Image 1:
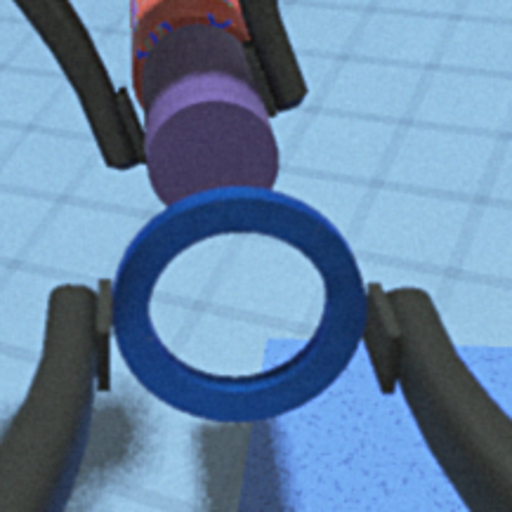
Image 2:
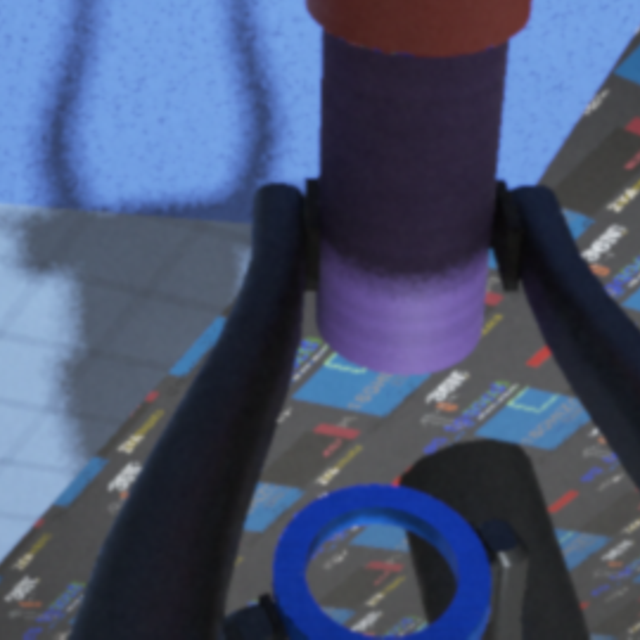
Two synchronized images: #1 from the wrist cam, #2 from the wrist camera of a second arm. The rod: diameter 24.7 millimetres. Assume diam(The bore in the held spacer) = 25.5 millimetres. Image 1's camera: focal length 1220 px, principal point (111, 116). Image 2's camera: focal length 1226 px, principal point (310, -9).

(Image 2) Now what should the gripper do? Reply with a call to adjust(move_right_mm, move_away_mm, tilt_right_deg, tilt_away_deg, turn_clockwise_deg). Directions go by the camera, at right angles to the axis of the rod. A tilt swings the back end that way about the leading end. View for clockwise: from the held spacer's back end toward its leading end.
adjust(0.2, 0.0, 0, 0, 0)
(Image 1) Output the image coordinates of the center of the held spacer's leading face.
(236, 299)
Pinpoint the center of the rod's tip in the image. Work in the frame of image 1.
(213, 163)
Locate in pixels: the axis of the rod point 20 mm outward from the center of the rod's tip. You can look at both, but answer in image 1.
(221, 208)
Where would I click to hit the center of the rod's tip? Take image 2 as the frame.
(398, 316)
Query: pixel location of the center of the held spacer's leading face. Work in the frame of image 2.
(381, 568)
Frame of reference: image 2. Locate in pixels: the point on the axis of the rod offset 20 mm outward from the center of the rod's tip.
(392, 420)
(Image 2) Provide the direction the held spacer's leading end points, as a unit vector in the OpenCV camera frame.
[0.02, -0.91, -0.41]
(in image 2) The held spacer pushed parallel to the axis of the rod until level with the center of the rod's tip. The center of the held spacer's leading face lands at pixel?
(396, 316)
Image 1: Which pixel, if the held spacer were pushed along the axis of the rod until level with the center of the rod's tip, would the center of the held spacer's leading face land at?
(211, 163)
